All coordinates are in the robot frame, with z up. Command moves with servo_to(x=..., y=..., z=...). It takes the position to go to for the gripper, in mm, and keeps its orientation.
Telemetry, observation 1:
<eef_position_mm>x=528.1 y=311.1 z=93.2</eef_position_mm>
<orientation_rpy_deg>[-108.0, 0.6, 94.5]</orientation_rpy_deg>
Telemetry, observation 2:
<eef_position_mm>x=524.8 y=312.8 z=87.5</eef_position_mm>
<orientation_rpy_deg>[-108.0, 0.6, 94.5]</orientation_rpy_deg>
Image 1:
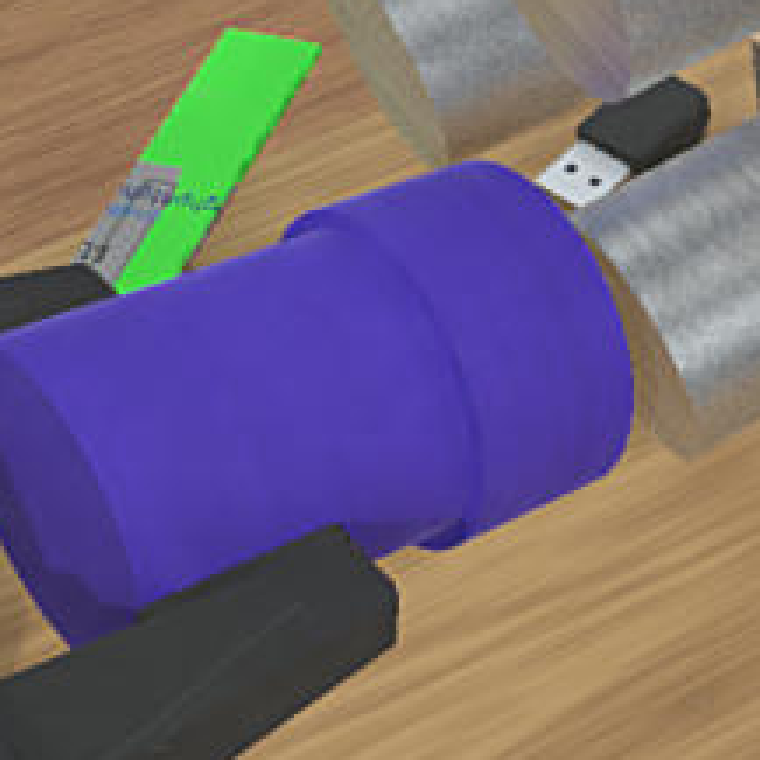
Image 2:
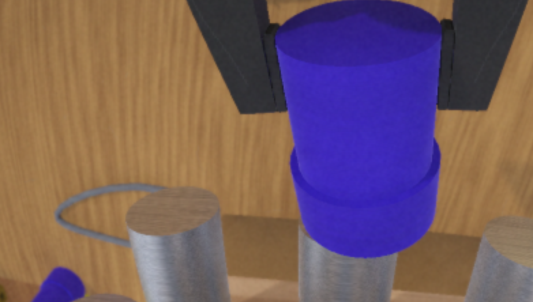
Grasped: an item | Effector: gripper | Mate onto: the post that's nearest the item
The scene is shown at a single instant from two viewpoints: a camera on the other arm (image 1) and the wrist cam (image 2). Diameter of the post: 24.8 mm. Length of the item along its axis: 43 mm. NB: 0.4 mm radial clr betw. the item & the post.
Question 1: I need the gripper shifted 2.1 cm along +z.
servo_to(x=524.8, y=312.8, z=108.5)
